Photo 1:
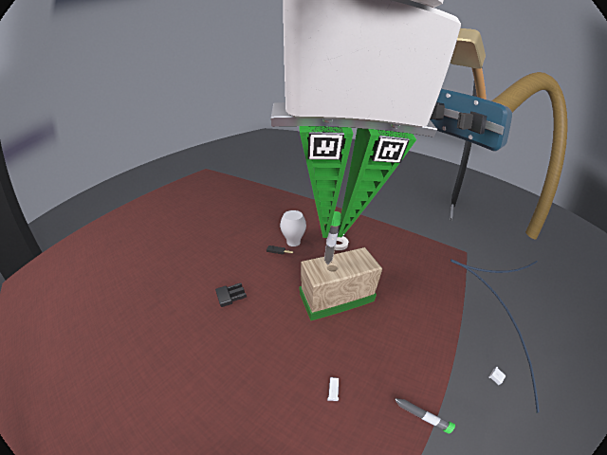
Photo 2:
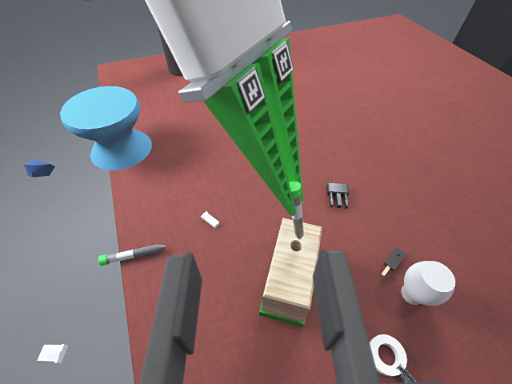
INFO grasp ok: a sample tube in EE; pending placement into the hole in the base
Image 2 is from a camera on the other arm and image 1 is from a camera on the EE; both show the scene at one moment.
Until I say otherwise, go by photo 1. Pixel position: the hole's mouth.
[332, 267]

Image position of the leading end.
[327, 264]

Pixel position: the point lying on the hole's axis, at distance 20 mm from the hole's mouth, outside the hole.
[334, 253]

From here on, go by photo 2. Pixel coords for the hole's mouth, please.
[296, 245]

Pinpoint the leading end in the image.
[299, 238]

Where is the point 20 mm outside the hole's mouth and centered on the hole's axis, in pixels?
[299, 235]

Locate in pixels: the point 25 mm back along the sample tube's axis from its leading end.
[297, 222]

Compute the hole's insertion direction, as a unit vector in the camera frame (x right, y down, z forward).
[-0.02, 0.60, 0.80]

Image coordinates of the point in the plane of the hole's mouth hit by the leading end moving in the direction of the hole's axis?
[299, 241]

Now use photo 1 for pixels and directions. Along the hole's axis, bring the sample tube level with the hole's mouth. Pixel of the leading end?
[327, 267]

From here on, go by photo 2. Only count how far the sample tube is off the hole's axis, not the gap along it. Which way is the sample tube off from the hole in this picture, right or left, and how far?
Right, 1 mm

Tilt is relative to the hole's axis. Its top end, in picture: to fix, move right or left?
right

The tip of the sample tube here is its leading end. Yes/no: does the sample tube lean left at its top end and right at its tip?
yes

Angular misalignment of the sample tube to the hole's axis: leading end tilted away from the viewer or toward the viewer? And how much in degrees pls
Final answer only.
3° toward

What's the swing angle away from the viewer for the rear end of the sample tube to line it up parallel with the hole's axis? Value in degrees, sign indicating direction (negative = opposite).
-3

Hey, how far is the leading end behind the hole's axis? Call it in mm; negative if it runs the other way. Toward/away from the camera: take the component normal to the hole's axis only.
5

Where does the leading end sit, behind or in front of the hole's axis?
Behind
